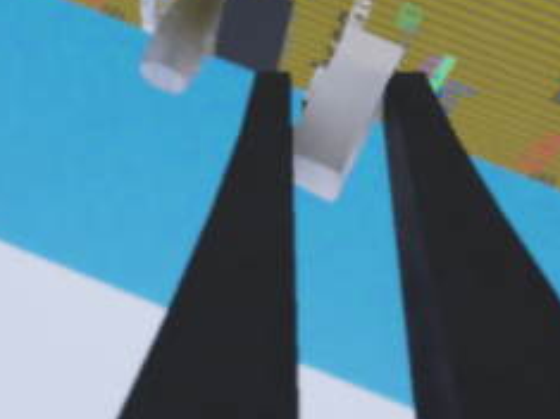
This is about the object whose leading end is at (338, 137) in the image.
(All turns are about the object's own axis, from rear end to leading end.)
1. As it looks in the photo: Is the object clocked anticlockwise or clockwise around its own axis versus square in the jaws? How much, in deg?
27.3° clockwise
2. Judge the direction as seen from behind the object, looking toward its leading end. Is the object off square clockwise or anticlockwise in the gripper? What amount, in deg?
27.3° clockwise
